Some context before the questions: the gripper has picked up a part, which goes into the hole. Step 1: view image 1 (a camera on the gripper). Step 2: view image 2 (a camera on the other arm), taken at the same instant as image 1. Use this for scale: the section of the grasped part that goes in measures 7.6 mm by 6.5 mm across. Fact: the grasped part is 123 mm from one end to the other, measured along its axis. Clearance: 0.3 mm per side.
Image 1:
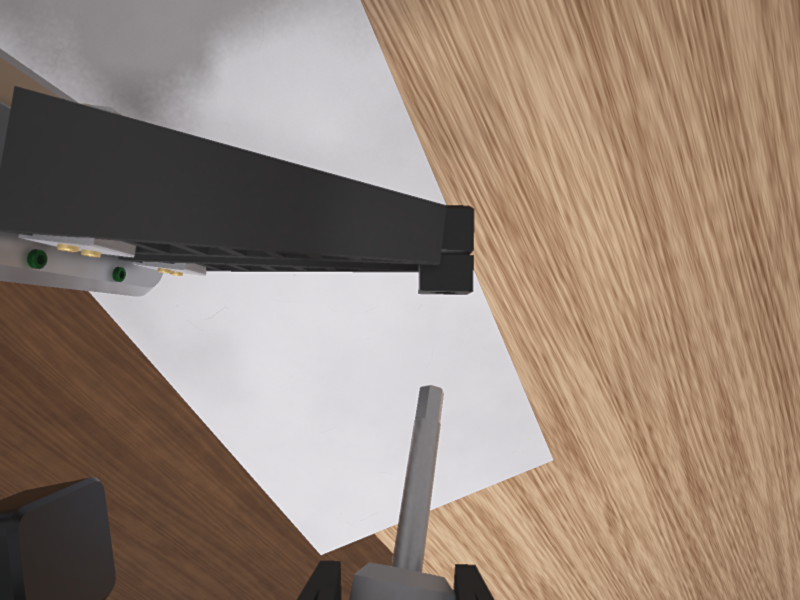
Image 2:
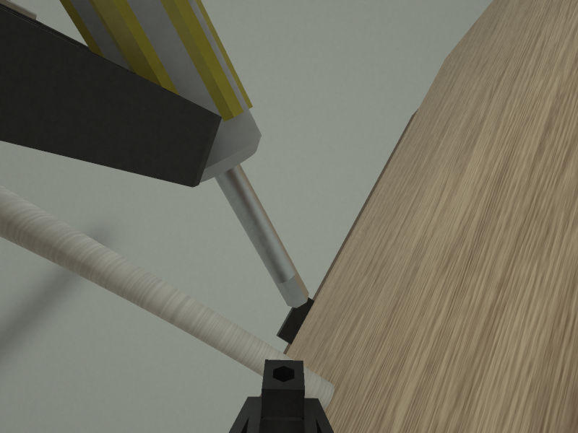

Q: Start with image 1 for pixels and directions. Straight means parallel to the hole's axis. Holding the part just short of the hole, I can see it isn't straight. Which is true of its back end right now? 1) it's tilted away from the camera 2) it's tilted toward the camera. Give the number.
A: 2

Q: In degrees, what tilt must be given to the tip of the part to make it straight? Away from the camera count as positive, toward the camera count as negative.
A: -27.8°

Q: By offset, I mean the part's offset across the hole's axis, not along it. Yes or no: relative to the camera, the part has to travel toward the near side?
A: Yes

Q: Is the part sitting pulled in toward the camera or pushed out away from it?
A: Pushed out away from the camera, 3.8 mm.

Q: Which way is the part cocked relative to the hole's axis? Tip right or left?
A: right

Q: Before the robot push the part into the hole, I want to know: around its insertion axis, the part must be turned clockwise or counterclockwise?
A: Counterclockwise
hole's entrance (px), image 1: (444, 293)
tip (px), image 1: (432, 388)
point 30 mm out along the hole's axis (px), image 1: (442, 399)
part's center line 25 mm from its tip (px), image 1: (419, 478)
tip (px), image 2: (299, 300)
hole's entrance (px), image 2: (283, 373)
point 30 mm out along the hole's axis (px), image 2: (286, 289)
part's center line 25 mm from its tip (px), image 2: (261, 233)
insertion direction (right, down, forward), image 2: [-0.03, 0.98, 0.21]
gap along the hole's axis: 27.6 mm
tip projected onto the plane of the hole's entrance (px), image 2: (296, 379)
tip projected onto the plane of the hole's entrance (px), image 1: (433, 293)

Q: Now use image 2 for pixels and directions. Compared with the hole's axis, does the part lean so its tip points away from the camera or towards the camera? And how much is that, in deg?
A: 10.0° away
